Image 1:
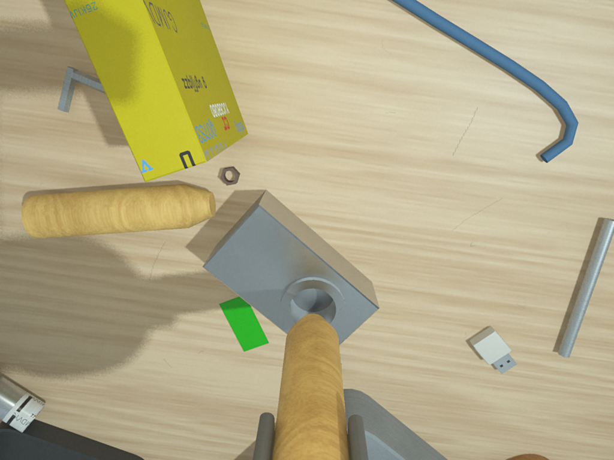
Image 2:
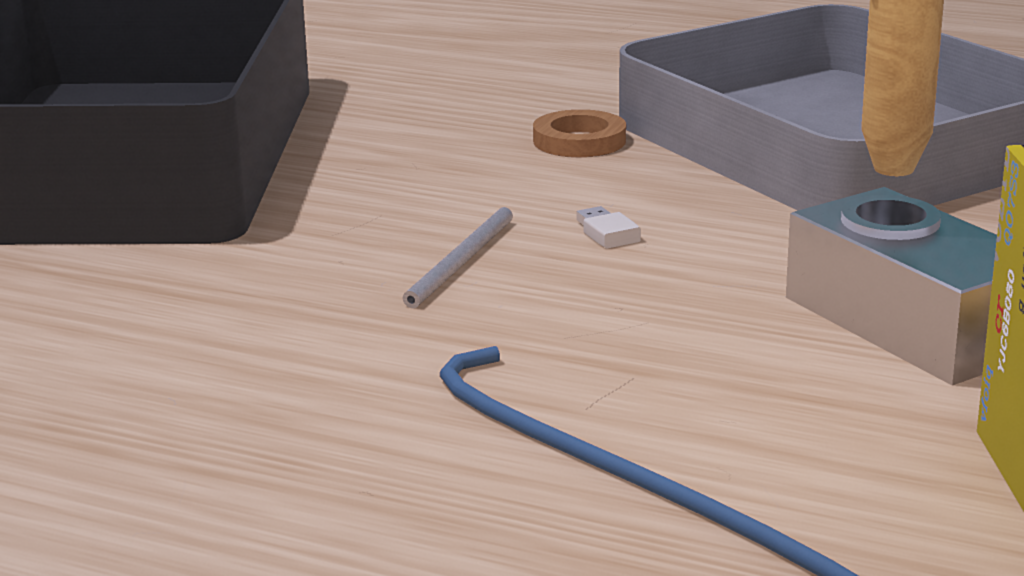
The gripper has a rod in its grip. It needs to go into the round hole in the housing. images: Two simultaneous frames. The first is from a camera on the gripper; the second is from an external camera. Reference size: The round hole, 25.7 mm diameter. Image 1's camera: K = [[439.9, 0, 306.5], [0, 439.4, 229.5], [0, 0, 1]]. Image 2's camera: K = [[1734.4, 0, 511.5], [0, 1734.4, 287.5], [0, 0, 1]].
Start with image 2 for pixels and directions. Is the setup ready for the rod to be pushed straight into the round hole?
Yes. It's lined up and straight, so slide it straight in.
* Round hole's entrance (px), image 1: (312, 309)
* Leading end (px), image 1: (312, 325)
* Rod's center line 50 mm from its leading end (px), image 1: (311, 389)
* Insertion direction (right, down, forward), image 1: [0.02, -0.31, 0.95]
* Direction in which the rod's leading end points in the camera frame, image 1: [0.02, -0.31, 0.95]
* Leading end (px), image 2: (894, 169)
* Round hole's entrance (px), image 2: (891, 212)
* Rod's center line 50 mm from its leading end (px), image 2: (904, 36)
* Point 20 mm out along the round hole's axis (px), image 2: (895, 161)
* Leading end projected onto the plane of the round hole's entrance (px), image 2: (890, 212)
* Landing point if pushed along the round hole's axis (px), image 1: (312, 309)
